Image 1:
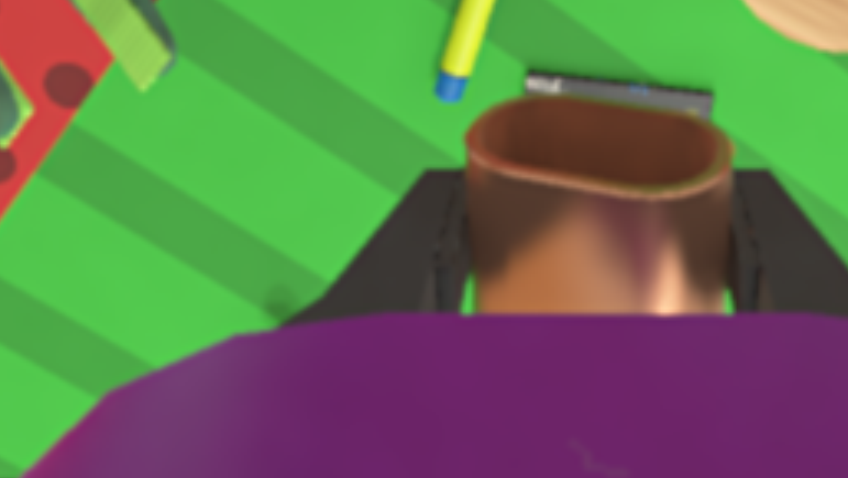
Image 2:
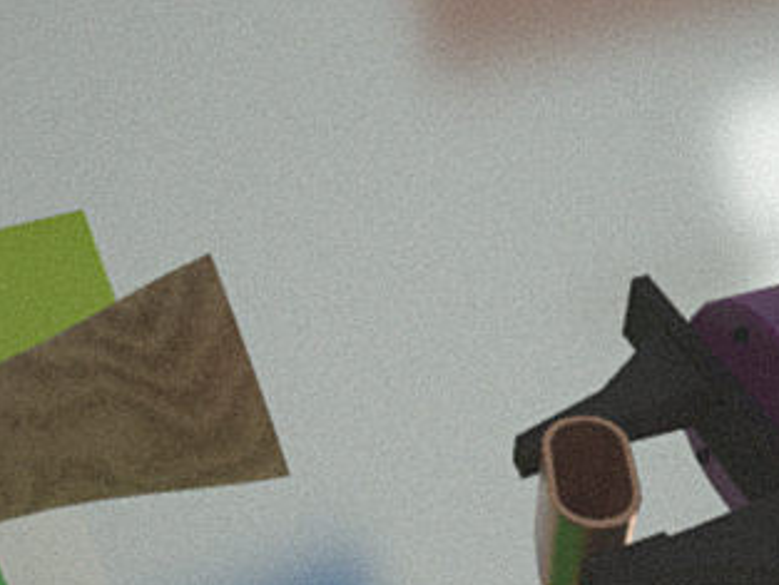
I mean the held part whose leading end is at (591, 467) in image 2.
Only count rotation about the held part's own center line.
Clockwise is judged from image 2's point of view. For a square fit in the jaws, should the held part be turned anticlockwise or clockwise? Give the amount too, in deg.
19° anticlockwise
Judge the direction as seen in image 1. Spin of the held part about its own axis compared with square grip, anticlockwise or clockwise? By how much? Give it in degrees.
19° clockwise
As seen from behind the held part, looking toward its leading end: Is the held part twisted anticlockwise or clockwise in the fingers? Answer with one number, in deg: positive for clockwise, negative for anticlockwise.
-19
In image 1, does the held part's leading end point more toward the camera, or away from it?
toward
